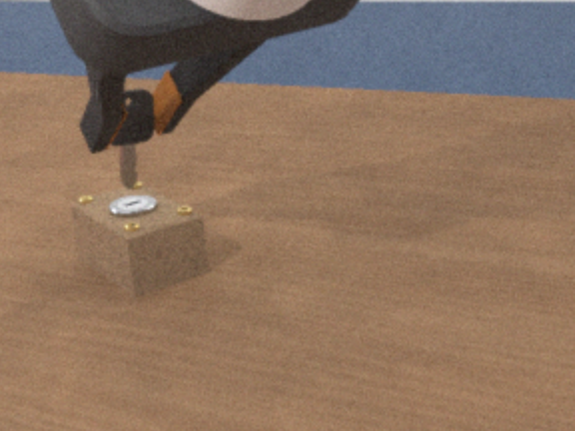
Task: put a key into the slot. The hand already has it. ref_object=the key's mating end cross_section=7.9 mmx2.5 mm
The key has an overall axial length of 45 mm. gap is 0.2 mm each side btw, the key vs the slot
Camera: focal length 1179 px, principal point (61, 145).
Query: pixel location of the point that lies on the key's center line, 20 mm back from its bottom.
(128, 145)
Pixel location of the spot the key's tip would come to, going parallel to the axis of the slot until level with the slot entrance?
(131, 202)
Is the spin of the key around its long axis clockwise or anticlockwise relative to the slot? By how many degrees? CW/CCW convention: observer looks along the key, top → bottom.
Hard to tell from this view: probably between 24 degrees clockwise and 29 degrees anticlockwise. I'd look again from closer, or from another side.
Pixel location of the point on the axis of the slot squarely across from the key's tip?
(130, 188)
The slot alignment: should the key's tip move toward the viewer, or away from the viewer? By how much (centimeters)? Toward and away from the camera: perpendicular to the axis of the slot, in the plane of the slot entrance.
Unclear from this view: somewhere between 0.80 cm toward and 0.40 cm away. A closer look or another angle would help.
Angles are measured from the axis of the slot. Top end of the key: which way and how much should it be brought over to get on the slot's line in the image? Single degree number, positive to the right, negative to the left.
-6°
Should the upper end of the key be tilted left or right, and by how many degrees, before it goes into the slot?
Left, 6 degrees
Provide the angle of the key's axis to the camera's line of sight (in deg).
73
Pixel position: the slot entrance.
(132, 203)
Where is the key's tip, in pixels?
(129, 188)
